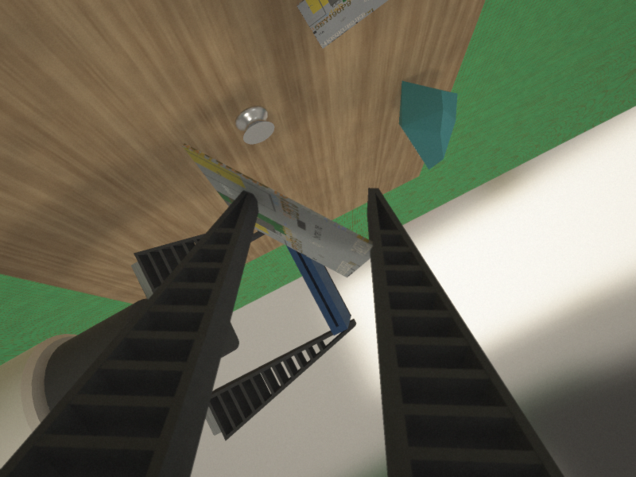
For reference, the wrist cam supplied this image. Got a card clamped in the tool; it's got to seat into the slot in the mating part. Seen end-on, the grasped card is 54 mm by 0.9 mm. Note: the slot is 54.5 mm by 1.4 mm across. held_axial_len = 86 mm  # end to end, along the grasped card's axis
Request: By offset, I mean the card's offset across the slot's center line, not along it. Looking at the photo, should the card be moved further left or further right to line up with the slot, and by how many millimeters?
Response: Further right, 6 mm

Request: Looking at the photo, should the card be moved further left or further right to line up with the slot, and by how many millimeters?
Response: Further right, 6 mm

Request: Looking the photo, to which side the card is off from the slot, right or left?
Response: Left

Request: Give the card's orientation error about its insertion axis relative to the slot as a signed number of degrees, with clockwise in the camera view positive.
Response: -34°

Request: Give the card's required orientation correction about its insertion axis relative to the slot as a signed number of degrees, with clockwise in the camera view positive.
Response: 34°

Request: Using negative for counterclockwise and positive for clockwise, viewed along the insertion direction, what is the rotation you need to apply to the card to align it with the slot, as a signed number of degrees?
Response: +34°

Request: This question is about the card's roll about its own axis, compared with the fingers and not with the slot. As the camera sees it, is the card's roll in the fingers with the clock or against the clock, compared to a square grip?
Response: with the clock

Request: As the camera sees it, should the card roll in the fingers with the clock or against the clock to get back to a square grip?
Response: against the clock

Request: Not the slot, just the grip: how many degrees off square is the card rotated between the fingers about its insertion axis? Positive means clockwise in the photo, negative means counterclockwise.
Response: 27°

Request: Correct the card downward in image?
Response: Yes

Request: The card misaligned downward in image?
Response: No

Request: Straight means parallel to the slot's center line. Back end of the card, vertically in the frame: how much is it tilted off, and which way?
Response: 8°, up

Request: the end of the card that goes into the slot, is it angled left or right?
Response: left
